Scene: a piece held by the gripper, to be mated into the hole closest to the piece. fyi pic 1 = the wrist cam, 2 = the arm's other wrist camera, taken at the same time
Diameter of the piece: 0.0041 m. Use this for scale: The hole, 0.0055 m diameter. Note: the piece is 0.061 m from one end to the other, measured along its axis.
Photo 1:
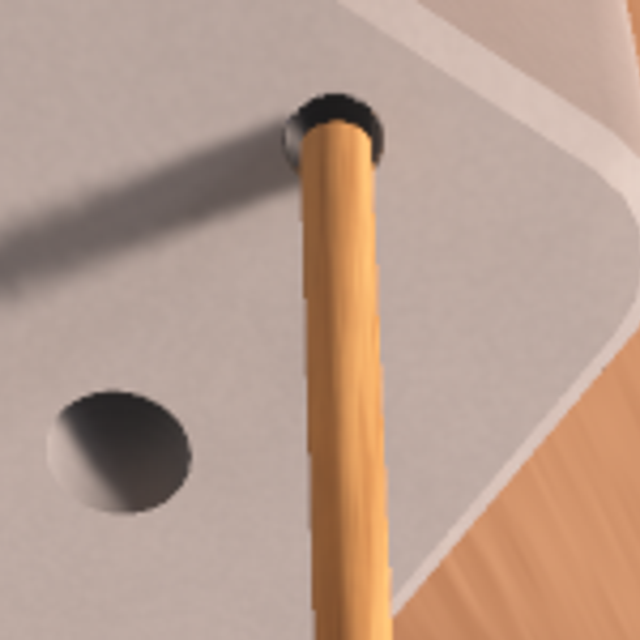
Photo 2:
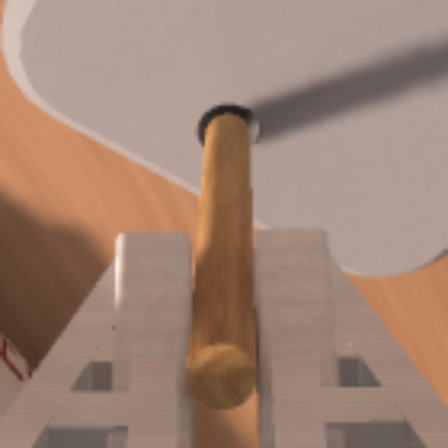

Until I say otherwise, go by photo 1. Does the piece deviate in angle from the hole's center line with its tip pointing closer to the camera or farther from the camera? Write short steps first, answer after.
Tip at (335, 148)
30 mm back along its center line: (351, 601)
If it were straight, that would be at (339, 455)
The difference has a component of 167.7 px farther from the camera
At about 16.41 px/mm, that's 167.7 / 16.41 = 10.2 mm
Its back end leans asin(10.2 / 30) = 20° that way, so its tip points closer to the camera
Answer: Closer
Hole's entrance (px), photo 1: (333, 141)
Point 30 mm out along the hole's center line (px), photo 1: (337, 445)
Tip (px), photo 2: (228, 136)
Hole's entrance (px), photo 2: (229, 130)
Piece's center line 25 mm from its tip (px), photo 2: (226, 209)
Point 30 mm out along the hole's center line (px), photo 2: (234, 340)
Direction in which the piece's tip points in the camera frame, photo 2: [0.02, -0.37, 0.93]
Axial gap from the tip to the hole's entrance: 0.8 mm
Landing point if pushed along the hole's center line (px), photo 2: (228, 131)
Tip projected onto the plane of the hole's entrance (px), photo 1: (335, 141)
